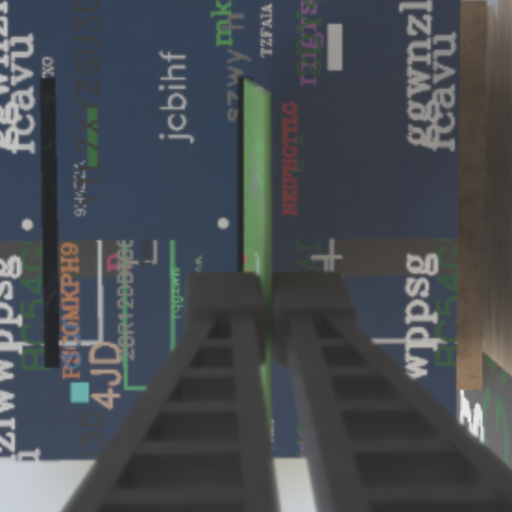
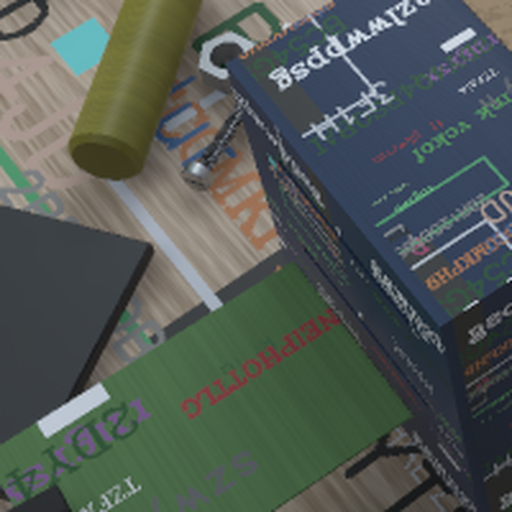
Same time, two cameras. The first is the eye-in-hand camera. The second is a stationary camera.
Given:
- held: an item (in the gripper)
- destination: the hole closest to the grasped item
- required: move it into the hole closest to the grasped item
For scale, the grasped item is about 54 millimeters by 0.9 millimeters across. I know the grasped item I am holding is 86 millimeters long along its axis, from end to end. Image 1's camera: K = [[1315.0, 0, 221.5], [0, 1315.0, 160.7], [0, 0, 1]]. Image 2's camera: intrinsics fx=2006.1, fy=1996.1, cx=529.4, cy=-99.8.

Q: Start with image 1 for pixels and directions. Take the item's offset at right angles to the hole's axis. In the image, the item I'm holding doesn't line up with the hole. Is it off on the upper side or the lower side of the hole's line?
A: upper
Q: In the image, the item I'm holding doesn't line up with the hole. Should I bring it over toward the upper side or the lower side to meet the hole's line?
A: lower
